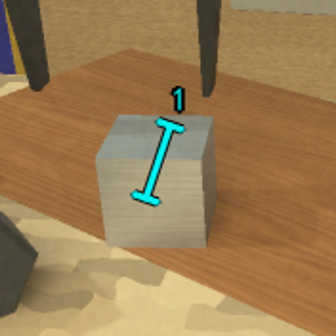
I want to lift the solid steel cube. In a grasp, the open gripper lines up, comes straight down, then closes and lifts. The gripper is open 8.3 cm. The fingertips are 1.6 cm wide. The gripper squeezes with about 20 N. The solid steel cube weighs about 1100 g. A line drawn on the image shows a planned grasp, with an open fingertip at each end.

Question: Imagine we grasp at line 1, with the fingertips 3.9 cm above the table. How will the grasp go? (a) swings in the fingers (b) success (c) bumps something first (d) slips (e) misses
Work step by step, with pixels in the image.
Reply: Open fingertips: [145, 198] and [170, 125]
Way in: clear.
The fingers overlap it by 1.3 cm from their tips.
Width at the pads: 5.2 cm
Once gripped, the pads press on it head-on.
Weight: about 1100 g
Center of mass: [161, 179], 0.1 cm horizontally from the middle of where it's gripped
The pads can hold that.
Answer: b
